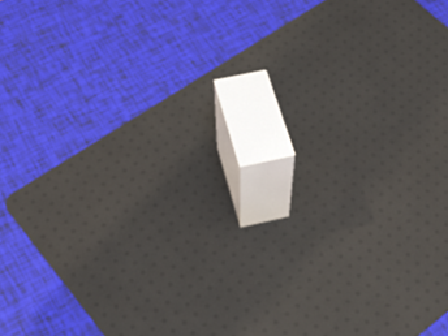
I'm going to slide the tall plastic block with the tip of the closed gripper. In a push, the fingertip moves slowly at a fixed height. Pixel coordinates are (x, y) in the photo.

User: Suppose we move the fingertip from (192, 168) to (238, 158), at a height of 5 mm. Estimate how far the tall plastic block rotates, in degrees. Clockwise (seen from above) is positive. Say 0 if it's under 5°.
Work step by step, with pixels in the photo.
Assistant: In the photo, it goes mostly right.
The center of mass is at (252, 150). Projected to the push's height, it's at (252, 177).
The push's line passes above the center of mass.
Pushing right, above the center of mass, turns it clockwise.
Answer: 21
